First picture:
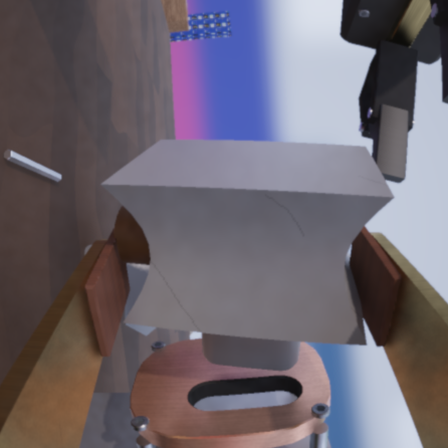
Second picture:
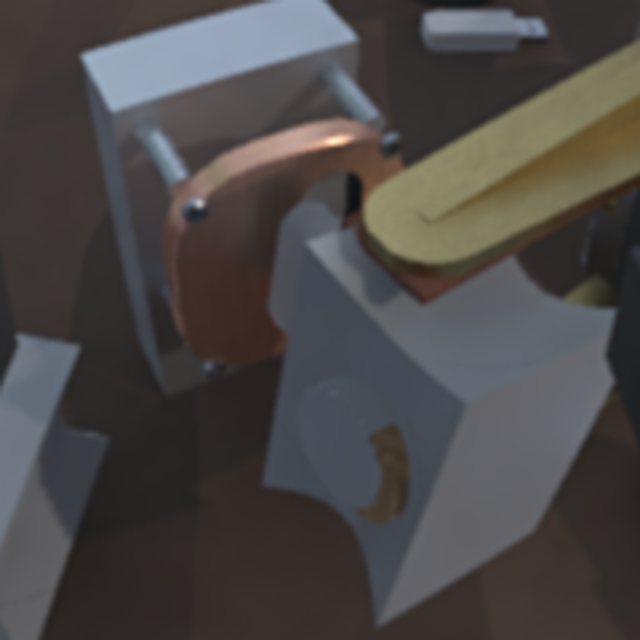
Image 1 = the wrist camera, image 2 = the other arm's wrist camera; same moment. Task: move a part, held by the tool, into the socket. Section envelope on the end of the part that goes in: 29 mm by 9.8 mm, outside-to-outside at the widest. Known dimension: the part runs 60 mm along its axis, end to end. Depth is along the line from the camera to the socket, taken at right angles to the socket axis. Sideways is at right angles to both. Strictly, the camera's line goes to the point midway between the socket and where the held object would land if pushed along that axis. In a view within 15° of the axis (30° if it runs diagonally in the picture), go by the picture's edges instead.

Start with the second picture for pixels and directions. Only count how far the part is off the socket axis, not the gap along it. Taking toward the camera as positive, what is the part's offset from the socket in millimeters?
6 mm
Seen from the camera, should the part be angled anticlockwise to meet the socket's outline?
Yes
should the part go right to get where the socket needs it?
yes
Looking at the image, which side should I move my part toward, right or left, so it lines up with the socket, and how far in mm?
Right, 9 mm
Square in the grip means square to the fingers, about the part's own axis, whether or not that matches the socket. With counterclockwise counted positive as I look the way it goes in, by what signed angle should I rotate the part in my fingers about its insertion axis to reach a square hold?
12°
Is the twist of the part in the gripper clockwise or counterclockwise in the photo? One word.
clockwise
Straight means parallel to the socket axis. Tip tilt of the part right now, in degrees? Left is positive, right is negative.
+9°
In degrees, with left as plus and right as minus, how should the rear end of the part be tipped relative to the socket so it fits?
+9°
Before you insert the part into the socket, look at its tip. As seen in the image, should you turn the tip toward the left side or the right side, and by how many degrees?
The right side, 9 degrees
